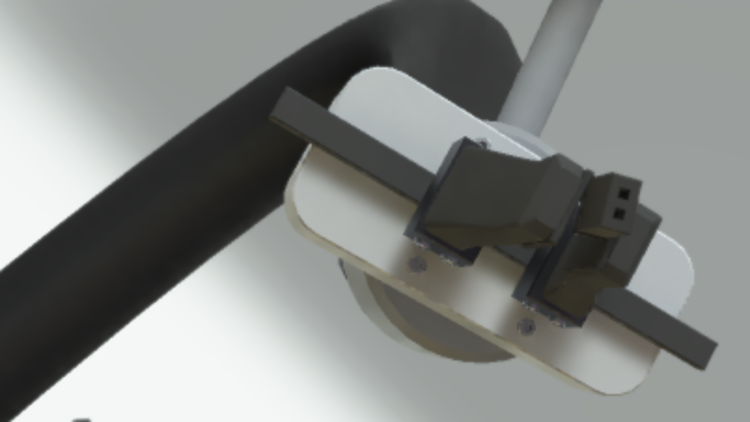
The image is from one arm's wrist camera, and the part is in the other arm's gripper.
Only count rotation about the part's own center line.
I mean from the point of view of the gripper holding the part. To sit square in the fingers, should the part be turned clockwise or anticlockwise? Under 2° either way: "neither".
anticlockwise
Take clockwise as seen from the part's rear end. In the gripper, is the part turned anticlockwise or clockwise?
clockwise
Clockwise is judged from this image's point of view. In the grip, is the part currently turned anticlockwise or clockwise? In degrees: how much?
anticlockwise, 16°
